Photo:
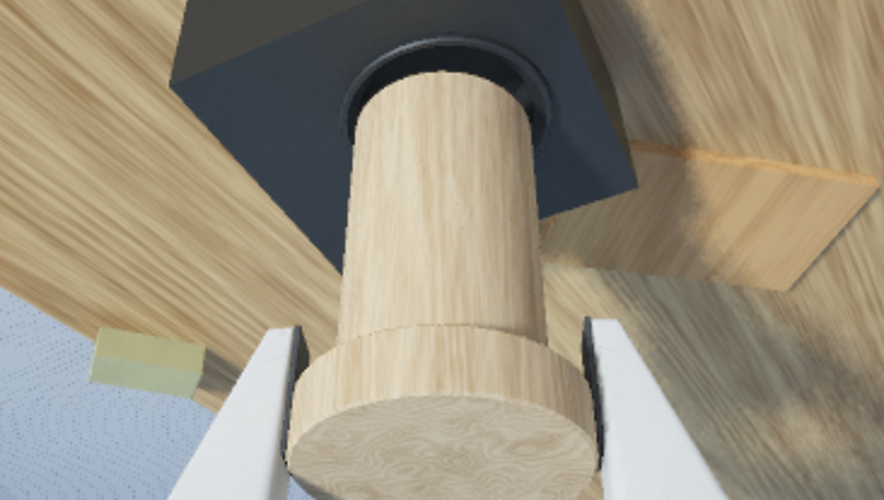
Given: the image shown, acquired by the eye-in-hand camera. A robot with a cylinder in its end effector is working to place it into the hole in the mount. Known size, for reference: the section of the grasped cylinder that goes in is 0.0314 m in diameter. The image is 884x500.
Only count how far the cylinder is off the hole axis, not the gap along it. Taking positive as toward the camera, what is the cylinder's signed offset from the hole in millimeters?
+1 mm
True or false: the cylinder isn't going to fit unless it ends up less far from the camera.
False
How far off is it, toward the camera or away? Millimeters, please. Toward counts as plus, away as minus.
+1 mm
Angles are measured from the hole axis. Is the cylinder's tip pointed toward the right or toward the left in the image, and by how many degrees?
Toward the right, 3°
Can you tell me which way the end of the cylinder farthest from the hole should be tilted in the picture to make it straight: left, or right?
Right
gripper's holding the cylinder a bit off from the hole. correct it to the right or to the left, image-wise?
to the right
